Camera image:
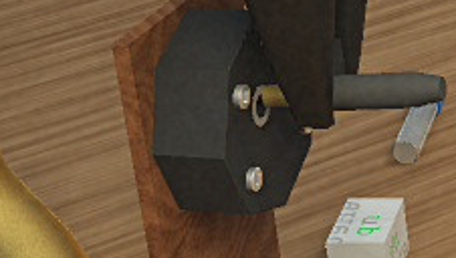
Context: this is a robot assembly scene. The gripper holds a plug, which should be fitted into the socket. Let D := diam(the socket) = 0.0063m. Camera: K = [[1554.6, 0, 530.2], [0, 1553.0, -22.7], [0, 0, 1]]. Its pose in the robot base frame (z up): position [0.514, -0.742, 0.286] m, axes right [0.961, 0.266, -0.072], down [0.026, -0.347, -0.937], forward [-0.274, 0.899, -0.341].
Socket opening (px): (261, 105)
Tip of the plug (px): (264, 96)
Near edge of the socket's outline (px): (255, 105)
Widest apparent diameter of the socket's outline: 25 px
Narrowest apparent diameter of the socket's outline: 11 px
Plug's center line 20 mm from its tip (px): (338, 93)
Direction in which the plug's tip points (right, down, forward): [-0.96, 0.06, 0.28]
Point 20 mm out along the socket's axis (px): (336, 109)
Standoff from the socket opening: 0.3 mm
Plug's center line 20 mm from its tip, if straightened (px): (339, 100)
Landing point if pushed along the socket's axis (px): (263, 96)
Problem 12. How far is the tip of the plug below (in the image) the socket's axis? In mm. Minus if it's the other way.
-2.3
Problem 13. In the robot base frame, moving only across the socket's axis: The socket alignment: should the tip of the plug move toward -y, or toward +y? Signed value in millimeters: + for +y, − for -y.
-1.6
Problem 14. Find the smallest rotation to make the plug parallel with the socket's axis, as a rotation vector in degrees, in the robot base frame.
[0, 5, -2]
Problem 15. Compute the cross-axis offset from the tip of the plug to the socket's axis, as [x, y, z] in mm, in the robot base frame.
[0.0, -1.6, -1.8]
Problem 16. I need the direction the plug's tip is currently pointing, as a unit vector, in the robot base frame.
[-1.00, -0.03, -0.08]
